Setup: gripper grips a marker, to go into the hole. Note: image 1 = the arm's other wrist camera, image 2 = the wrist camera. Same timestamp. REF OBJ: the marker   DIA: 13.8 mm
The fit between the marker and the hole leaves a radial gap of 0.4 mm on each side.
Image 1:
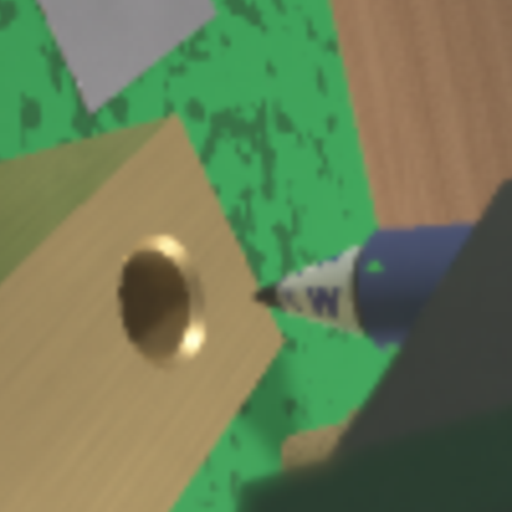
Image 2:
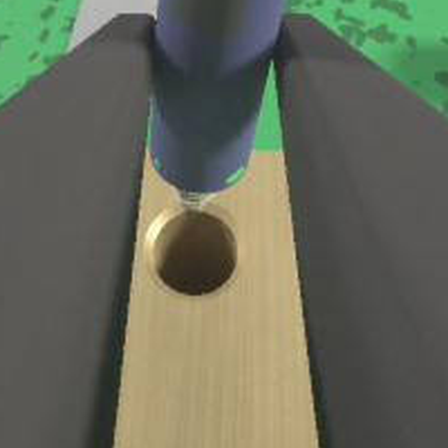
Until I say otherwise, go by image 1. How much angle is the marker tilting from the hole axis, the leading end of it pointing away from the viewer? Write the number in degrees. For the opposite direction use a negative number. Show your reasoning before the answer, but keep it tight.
Leading end at (255, 296)
20 mm back along its center line: (410, 288)
If it were straight, that would be at (403, 276)
The difference has a component of 6.3 px away from the viewer
At about 4.07 px/mm, that's 6.3 / 4.07 = 1.5 mm
Its back end leans asin(1.5 / 20) = 4° that way, so its leading end points toward the viewer
So: -4
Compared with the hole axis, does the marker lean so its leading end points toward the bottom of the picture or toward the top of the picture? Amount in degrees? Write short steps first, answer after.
Leading end at (255, 296)
20 mm back along its center line: (410, 288)
If it were straight, that would be at (403, 276)
The difference has a component of 13.4 px toward the bottom of the picture
At about 8.95 px/mm, that's 13.4 / 8.95 = 1.5 mm
Its back end leans asin(1.5 / 20) = 4° that way, so its leading end points toward the top of the picture
So: 4° up
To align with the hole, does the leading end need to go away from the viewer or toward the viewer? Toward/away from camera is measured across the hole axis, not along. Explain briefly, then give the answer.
Image 1: leading end at (255, 296), hole at (163, 302)
Image 2: leading end at (190, 212), hole at (194, 247)
Let g be the gap along the axis, d the offset away from image 1's camera, and s the offset downward in image 1
s ≈ 0.9 mm
In image 1 it looks 11.0 mm out along the axis: 0.78 g + 0.63 d = 11.0
In image 2 it looks -0.3 mm across the axis (right is positive): 0.6 d + 0.8 s = -0.3
Solving: g = 15.5 mm, d = -1.7 mm
So: Away
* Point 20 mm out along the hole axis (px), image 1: (293, 283)
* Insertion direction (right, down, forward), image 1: [-0.88, 0.11, 0.46]
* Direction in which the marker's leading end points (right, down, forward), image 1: [-0.92, 0.04, 0.38]
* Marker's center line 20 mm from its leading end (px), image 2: (201, 133)
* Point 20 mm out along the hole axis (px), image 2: (191, 185)
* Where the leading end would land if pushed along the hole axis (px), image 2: (193, 258)
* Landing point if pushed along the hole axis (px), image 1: (156, 310)
